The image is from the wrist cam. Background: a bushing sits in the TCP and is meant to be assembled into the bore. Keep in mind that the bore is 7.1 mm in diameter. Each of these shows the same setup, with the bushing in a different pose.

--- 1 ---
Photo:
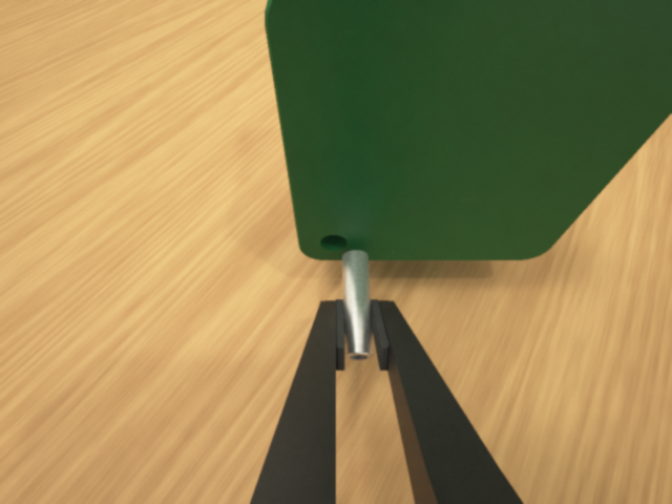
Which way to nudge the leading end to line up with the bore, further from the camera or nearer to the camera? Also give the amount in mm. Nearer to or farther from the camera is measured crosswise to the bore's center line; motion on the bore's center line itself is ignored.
3.7 mm nearer

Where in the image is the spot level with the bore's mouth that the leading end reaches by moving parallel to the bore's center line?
(355, 250)

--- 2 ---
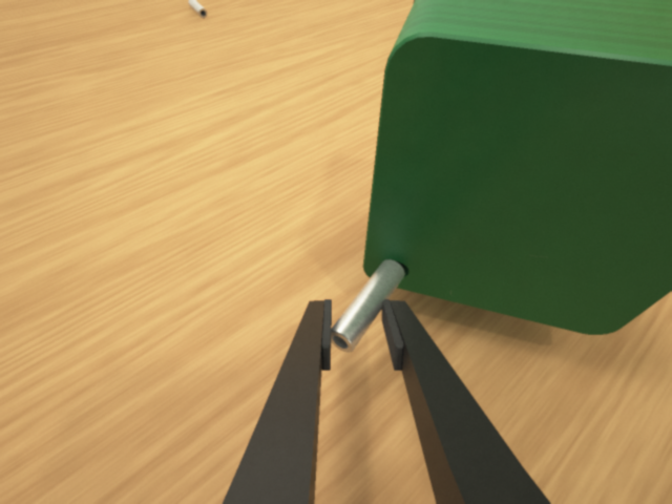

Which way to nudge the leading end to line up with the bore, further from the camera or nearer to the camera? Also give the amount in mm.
1.5 mm further

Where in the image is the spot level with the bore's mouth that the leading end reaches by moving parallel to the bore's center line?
(393, 265)

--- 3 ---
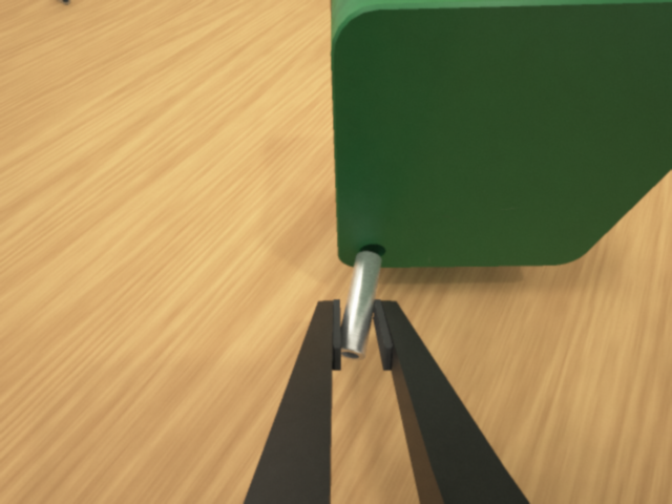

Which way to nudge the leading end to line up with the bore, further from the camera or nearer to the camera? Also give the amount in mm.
0.7 mm nearer

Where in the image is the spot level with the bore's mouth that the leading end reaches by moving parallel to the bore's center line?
(368, 253)

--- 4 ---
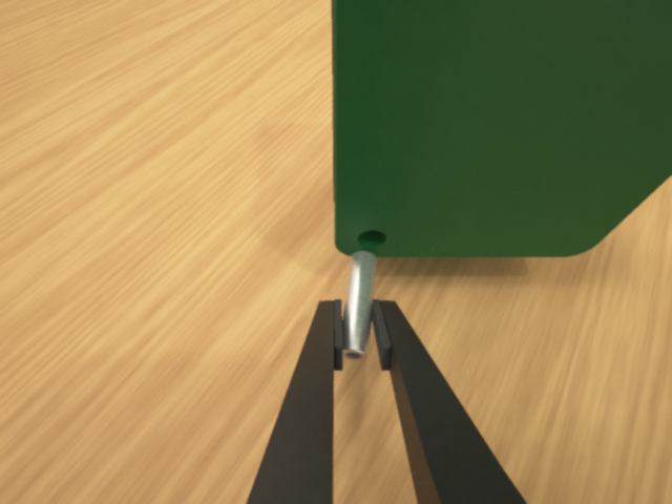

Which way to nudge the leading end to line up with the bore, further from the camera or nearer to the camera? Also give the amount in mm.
7.8 mm nearer

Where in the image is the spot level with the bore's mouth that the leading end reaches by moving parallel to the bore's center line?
(363, 256)
